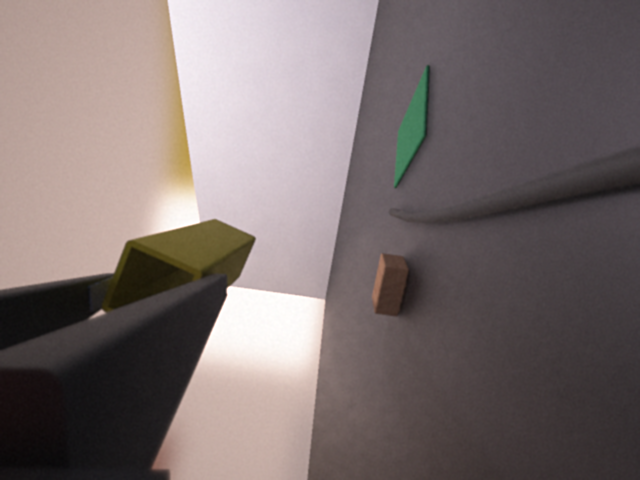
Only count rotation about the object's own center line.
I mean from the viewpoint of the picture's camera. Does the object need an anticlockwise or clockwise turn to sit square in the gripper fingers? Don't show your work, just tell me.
anticlockwise
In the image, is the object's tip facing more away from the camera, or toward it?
away
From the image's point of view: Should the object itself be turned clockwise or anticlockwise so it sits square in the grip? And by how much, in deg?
24 degrees anticlockwise
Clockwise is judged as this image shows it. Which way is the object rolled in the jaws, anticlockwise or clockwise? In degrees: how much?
24 degrees clockwise
